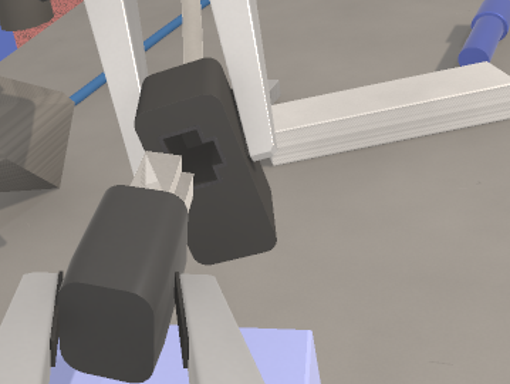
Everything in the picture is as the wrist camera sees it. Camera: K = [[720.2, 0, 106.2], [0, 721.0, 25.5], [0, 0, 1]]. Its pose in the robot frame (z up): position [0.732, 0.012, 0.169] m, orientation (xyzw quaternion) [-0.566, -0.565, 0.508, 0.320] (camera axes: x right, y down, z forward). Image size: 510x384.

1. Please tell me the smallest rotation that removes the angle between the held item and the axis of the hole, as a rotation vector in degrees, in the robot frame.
[0, 3, 7]
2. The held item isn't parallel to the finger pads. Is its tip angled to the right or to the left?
right
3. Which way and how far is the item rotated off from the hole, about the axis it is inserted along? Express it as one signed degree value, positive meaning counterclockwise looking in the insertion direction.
-22.0°
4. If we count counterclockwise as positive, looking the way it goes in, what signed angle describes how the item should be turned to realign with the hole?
22.0°
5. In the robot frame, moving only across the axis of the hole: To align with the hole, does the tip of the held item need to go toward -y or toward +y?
+y
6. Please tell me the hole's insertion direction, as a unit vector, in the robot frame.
[-1.00, 0.00, 0.07]
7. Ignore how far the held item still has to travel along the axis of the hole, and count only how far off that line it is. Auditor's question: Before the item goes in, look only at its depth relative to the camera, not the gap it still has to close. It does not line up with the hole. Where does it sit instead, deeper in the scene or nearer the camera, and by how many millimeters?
Nearer the camera, 2.0 mm
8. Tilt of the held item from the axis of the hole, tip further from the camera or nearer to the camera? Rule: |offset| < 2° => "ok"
ok
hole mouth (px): [190, 159]
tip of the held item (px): [163, 180]
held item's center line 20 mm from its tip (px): [137, 248]
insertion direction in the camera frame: [0.14, -0.38, 0.92]
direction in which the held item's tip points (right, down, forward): [0.27, -0.34, 0.90]
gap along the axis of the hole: 11.1 mm
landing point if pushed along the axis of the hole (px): [167, 148]
